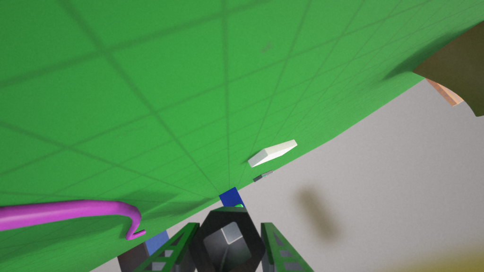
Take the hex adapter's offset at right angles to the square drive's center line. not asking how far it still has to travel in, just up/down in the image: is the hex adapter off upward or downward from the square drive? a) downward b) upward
b
